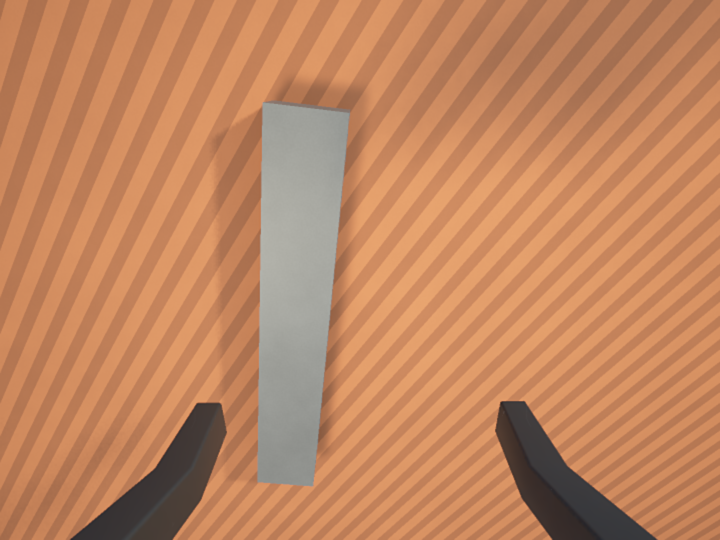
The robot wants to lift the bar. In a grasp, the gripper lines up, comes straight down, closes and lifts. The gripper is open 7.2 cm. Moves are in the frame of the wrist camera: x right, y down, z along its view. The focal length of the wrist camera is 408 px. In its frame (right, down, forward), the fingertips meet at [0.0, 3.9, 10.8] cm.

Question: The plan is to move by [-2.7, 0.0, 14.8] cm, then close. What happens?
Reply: It's held firmly, and lifts cleanly.

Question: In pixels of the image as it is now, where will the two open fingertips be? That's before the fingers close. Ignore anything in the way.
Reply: [260, 333] and [375, 332]

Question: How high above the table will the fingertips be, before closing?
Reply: 0.3 cm
